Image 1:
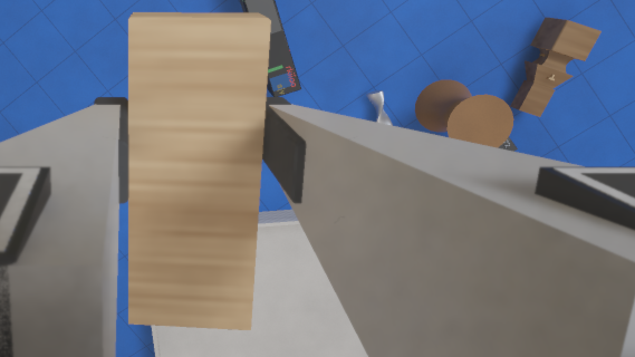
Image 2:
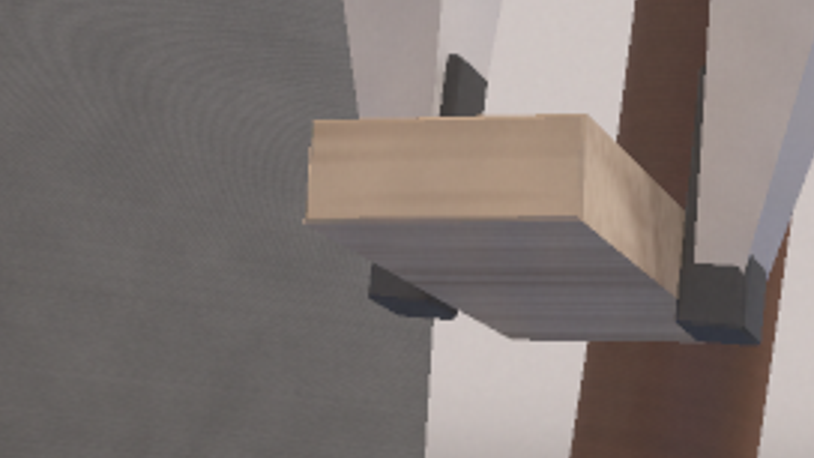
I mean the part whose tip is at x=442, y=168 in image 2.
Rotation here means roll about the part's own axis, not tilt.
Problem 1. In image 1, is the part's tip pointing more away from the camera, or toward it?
Away

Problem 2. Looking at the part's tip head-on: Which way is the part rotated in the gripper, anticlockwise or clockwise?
Anticlockwise

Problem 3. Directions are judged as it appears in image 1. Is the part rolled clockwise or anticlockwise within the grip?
Clockwise

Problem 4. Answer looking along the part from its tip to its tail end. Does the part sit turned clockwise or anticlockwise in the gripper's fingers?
Anticlockwise

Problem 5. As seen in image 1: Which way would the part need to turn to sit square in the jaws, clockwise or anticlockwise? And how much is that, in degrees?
Anticlockwise, 4°
